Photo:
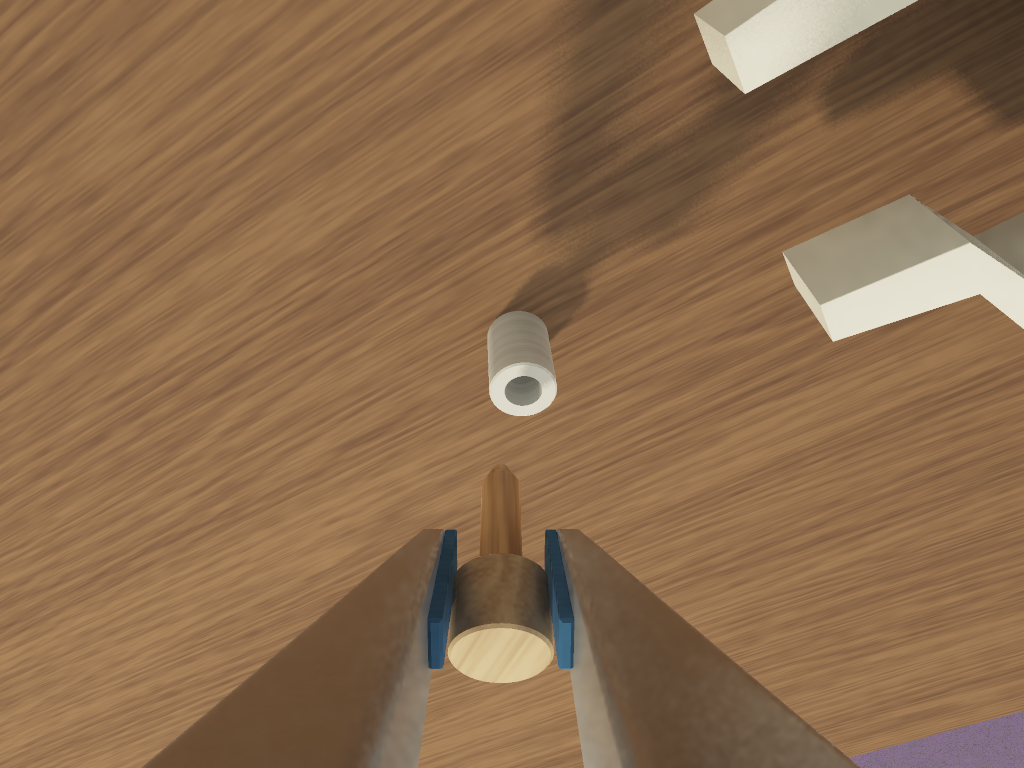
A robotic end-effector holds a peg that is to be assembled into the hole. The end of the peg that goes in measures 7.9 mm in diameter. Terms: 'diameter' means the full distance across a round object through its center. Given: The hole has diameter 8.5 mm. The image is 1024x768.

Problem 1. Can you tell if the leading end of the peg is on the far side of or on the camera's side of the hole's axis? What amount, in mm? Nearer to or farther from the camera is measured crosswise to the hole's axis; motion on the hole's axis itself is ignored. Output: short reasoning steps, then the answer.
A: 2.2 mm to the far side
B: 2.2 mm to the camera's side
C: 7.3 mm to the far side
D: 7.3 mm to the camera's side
Tip at [500, 469], hole at [523, 391]
Gap along the axis ≈ 16.6 mm
Pushed straight in, it lands at [498, 418]
Its miss has a component of 24.9 px away from the camera
Scale that way ≈ 3.4 px/mm
Offset = 24.9 / 3.4 = 7.3 mm
Answer: C
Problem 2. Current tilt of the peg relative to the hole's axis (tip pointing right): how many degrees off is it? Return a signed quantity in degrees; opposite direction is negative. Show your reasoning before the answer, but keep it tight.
Tip at [500, 469]
30 mm back along its center line: [500, 592]
If it were straight, that would be at [507, 592]
The difference has a component of 6.5 px left
At about 5.75 px/mm, that's 6.5 / 5.75 = 1.1 mm
Its tail end leans asin(1.1 / 30) = 2° that way, so its tip points right
Answer: 2
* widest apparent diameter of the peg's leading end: 15 px
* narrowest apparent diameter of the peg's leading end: 11 px
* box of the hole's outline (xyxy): [504, 376, 542, 405]
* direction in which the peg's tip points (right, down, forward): [0.00, -0.60, 0.80]
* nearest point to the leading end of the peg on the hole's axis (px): [528, 441]
